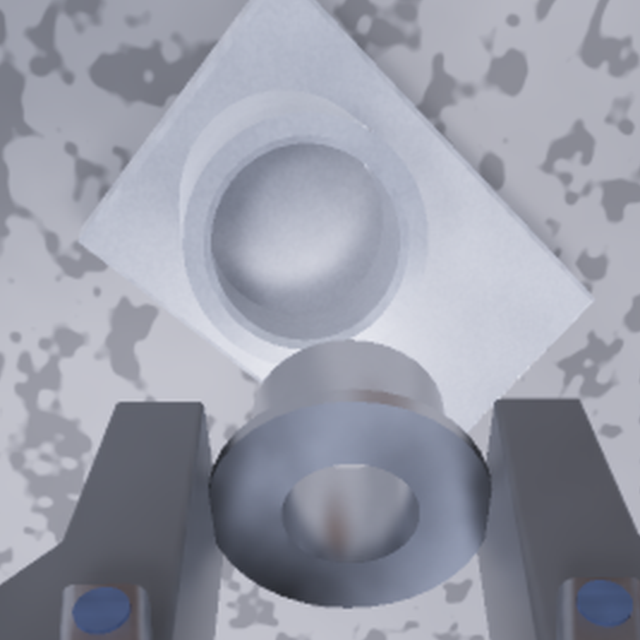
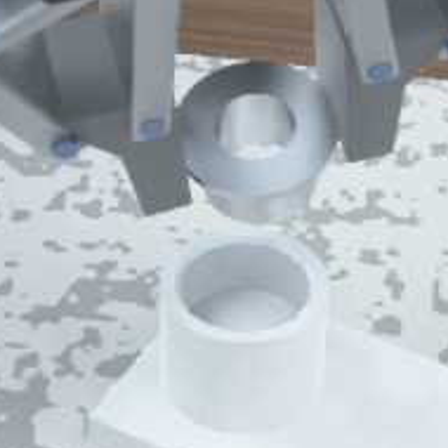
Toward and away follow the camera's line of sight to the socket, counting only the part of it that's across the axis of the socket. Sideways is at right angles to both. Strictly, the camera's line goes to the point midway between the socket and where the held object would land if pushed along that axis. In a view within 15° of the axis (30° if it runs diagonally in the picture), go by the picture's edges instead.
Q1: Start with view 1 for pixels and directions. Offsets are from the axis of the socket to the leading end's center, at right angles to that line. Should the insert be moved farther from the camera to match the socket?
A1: No
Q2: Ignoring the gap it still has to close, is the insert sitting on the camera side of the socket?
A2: No
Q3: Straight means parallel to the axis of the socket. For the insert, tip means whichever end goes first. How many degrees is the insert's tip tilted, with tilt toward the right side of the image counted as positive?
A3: 14°
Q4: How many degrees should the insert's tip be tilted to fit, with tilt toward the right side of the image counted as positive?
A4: -14°
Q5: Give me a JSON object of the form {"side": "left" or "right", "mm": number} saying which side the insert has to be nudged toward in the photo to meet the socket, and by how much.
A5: {"side": "right", "mm": 4.9}
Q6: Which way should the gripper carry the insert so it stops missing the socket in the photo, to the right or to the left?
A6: It should carry it to the right.
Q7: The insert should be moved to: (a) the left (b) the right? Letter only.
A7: b
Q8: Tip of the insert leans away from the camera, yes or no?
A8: No
